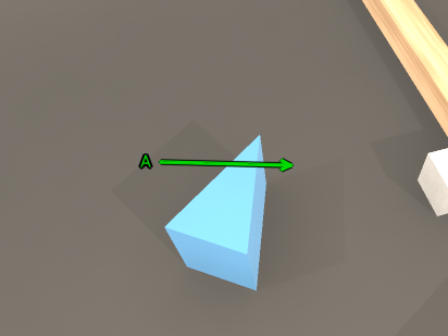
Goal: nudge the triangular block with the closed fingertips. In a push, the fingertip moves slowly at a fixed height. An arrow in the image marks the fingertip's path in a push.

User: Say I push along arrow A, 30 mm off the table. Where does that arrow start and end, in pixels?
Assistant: From [161, 162] to [290, 165]

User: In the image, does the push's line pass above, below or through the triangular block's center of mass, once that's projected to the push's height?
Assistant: Above it

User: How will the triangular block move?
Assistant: It slides, and turns clockwise by about 35° (seen from above).
